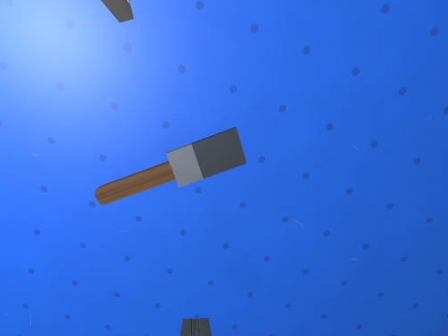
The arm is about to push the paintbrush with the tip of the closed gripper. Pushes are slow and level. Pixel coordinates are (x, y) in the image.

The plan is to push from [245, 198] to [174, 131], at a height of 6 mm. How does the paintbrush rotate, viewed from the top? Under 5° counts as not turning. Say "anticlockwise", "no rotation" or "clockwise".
anticlockwise
